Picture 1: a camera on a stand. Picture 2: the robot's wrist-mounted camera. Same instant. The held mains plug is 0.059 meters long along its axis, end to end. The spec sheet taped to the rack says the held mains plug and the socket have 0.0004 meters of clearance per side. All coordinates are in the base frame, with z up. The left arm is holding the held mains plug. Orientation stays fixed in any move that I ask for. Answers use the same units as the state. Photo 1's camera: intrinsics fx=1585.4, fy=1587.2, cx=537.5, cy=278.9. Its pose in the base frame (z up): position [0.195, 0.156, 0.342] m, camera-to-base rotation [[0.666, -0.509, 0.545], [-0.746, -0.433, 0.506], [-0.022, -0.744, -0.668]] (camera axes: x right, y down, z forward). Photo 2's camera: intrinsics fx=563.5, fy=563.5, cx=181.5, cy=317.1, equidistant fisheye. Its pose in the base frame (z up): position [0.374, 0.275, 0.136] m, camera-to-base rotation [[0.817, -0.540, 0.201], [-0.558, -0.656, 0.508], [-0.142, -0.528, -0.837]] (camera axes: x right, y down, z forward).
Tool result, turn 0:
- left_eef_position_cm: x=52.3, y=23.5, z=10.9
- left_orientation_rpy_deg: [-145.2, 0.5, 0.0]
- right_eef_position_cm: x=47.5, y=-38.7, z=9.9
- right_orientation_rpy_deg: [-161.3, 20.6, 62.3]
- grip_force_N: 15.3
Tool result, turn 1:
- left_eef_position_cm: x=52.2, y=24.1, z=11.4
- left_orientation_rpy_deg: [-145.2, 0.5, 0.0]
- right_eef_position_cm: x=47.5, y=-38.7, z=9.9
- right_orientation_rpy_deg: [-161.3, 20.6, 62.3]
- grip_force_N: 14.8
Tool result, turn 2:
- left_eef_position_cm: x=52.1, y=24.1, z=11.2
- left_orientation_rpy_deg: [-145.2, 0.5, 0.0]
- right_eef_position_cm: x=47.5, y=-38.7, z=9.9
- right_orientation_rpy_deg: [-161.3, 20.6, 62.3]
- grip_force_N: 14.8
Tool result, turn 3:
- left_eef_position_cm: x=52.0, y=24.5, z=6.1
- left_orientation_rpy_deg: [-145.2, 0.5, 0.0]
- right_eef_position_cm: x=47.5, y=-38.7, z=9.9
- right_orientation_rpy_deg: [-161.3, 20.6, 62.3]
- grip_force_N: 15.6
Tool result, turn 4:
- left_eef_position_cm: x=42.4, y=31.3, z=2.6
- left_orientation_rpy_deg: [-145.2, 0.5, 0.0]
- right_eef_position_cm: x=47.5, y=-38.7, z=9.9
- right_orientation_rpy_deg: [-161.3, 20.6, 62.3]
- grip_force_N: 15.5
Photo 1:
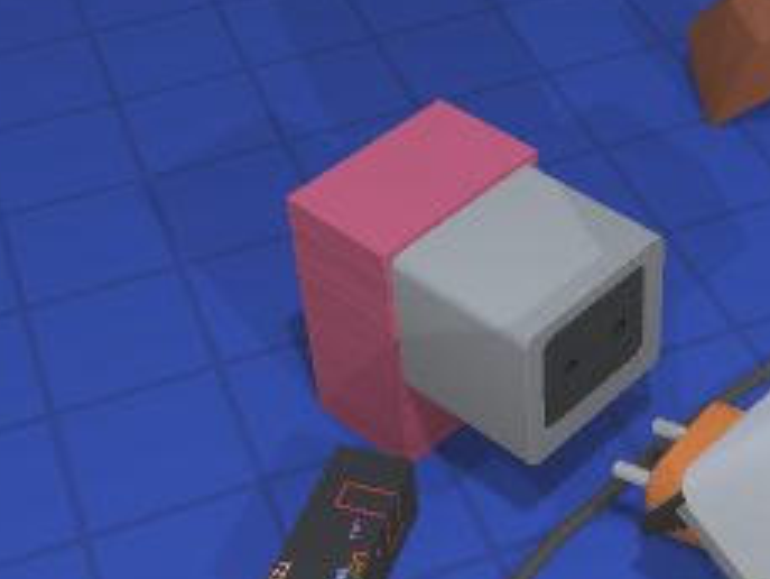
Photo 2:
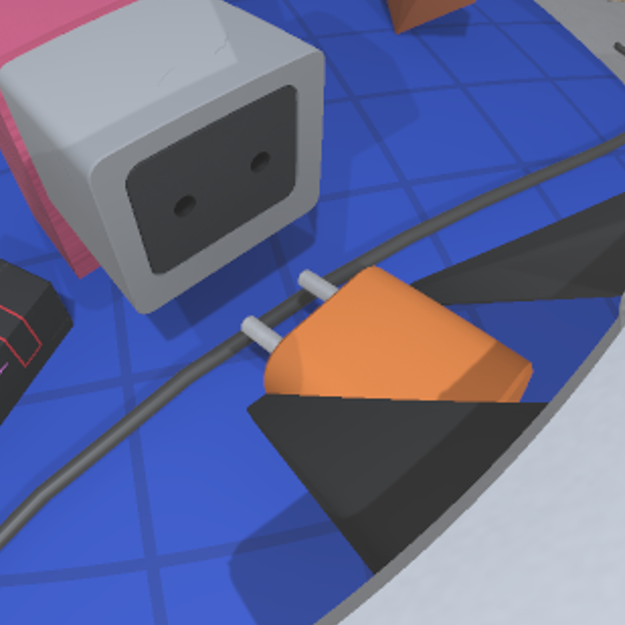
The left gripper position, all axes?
x=42.4, y=31.3, z=2.6
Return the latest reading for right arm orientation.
[-161.3, 20.6, 62.3]
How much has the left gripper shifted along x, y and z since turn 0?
x=-9.9, y=7.8, z=-8.3
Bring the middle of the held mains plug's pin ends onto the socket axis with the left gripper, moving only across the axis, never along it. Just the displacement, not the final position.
x=-0.4, y=0.0, z=3.3
